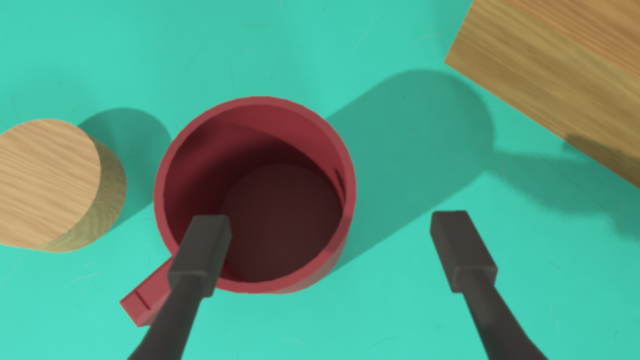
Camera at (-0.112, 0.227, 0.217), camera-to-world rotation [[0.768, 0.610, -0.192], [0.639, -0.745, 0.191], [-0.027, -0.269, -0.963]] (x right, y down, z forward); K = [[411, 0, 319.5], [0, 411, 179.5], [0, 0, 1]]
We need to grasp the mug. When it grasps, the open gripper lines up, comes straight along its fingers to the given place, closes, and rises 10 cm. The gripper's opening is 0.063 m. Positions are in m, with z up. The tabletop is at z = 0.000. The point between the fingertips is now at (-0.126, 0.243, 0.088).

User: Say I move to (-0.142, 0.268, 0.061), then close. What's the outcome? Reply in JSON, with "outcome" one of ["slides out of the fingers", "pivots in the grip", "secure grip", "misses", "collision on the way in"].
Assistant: {"outcome": "secure grip"}

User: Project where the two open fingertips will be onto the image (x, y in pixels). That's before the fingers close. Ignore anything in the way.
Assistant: (260, 164) and (418, 160)

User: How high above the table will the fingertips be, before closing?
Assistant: 0.061 m

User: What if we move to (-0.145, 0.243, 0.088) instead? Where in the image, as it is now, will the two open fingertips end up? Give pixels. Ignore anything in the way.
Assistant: (188, 189) and (381, 185)
